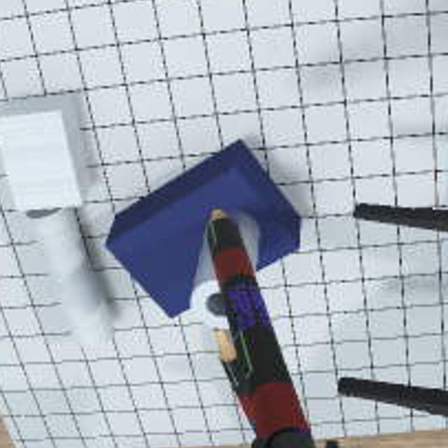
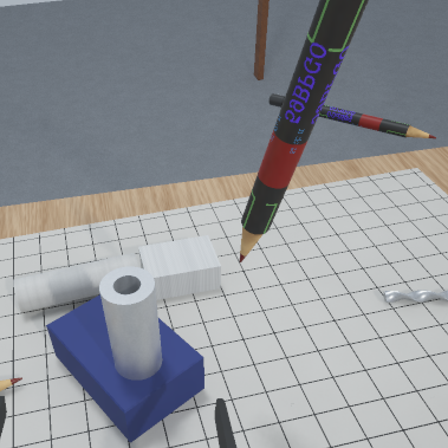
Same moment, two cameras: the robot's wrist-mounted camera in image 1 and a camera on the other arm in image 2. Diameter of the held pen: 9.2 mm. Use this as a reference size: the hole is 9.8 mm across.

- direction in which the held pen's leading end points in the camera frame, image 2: [-0.13, 0.56, 0.82]
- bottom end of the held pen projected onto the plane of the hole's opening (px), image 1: x=217, y=196
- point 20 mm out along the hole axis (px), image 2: x=120, y=239
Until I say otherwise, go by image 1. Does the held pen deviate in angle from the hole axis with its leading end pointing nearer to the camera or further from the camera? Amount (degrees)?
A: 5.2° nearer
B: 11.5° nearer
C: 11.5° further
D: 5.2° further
C
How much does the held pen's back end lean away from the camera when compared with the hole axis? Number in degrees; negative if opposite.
-11.5
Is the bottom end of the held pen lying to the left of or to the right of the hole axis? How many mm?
left, 7.0 mm
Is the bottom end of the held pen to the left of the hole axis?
yes
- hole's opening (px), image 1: x=220, y=304
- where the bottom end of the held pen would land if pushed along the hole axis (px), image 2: x=239, y=274
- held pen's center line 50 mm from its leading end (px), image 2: x=286, y=144
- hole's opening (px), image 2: x=127, y=284
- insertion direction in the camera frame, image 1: [-0.06, -0.55, 0.83]
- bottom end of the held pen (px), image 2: x=240, y=261
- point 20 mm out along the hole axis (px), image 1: x=214, y=344
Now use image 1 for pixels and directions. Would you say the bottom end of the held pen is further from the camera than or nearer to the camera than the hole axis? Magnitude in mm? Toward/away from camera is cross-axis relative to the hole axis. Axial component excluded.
nearer, 38.9 mm
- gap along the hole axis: 6.3 mm
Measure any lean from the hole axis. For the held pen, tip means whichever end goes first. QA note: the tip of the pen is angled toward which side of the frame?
Left
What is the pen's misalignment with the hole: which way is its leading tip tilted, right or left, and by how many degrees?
Left, 10.6 degrees
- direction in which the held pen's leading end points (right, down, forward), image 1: [-0.28, -0.41, 0.87]
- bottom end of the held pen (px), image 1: x=215, y=207
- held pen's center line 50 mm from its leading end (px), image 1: x=237, y=283
